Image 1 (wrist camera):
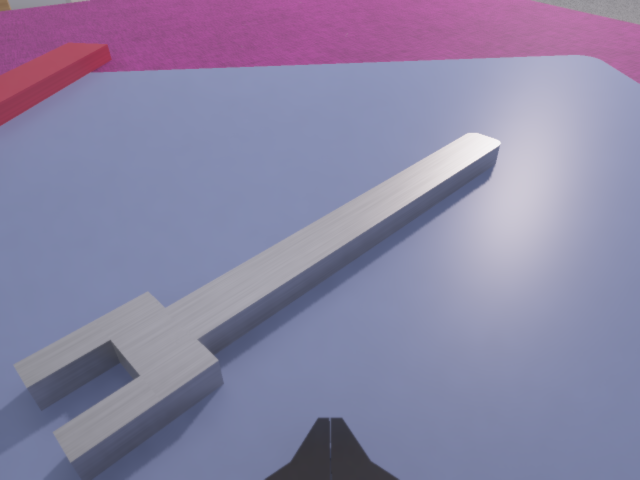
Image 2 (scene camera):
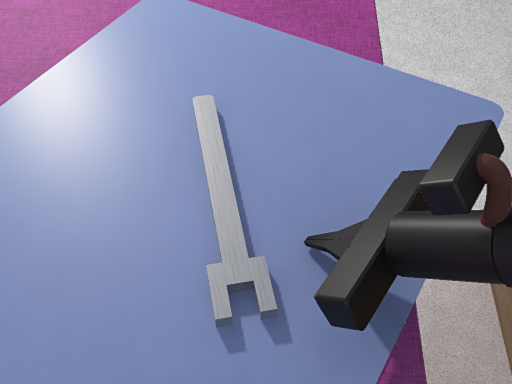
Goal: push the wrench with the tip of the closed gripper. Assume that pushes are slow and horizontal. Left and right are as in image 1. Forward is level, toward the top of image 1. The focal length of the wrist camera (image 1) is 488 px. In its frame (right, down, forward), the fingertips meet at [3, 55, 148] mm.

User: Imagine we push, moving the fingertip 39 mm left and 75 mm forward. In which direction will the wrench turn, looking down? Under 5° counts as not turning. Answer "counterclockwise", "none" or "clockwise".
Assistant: clockwise

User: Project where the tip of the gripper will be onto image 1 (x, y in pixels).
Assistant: [235, 264]

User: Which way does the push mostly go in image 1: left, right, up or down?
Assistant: up

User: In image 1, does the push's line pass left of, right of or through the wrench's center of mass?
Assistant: Left of it

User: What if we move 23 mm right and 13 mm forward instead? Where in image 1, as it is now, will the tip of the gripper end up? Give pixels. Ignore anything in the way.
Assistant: [400, 386]

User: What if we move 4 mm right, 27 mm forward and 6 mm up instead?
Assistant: [341, 341]

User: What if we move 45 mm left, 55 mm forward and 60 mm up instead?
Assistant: [185, 162]
